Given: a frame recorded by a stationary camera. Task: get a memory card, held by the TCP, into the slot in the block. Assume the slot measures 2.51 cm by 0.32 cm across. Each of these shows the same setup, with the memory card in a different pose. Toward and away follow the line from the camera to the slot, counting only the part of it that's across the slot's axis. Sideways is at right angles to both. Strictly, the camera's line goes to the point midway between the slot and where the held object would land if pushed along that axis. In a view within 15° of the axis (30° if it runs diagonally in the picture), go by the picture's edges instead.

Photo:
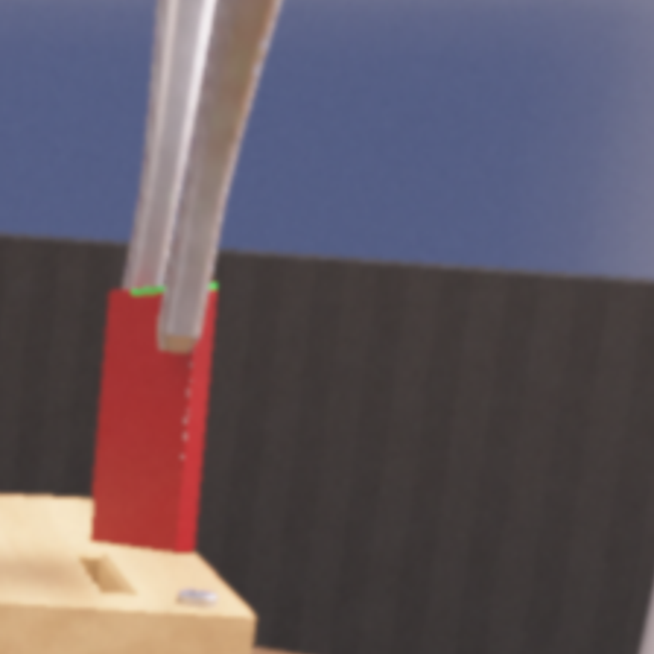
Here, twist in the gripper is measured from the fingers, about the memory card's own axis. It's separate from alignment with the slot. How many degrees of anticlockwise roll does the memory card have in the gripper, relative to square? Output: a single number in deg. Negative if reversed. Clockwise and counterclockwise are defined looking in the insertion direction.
15

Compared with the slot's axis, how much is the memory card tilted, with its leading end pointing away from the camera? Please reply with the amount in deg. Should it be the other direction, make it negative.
-9

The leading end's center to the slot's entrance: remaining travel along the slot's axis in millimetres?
4.0 mm

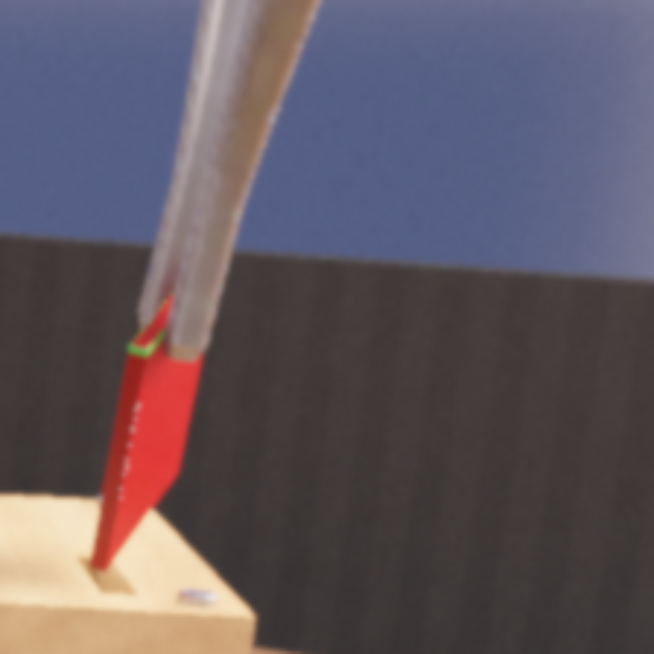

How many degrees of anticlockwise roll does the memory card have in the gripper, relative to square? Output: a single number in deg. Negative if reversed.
-27

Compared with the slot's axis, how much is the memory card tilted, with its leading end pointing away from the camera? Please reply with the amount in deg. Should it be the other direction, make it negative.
26

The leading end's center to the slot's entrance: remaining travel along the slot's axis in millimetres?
6.8 mm

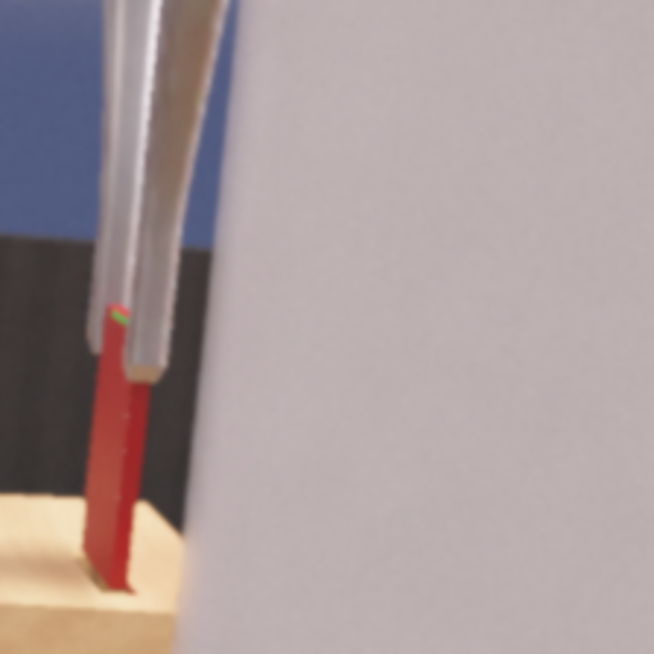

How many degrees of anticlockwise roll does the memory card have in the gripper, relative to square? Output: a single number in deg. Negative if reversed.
0

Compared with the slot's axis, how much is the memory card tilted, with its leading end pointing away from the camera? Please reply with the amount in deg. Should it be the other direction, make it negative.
0

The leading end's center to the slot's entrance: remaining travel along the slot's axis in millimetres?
0.1 mm

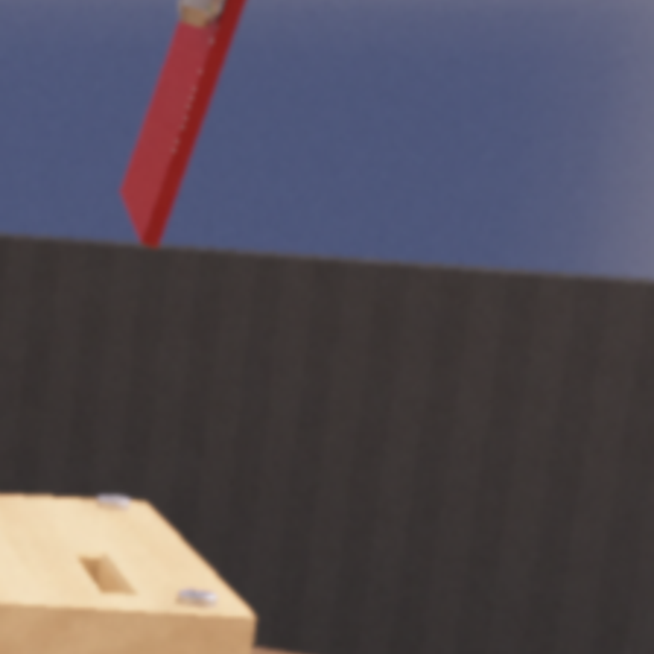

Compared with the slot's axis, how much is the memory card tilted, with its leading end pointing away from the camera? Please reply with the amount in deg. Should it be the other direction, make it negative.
10

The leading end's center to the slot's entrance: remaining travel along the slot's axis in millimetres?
43.3 mm

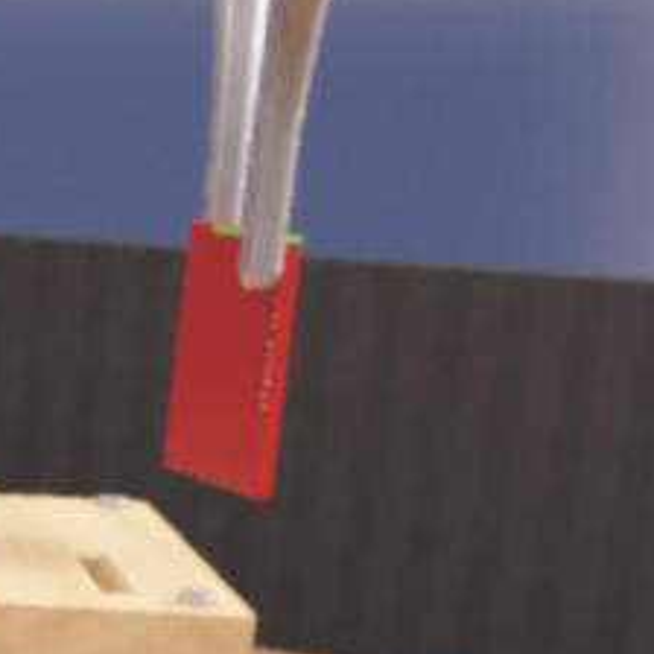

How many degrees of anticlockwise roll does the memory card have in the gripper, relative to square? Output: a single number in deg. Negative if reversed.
16

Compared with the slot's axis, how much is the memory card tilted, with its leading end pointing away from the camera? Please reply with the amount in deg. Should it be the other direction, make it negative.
0

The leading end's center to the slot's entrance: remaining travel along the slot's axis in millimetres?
10.5 mm
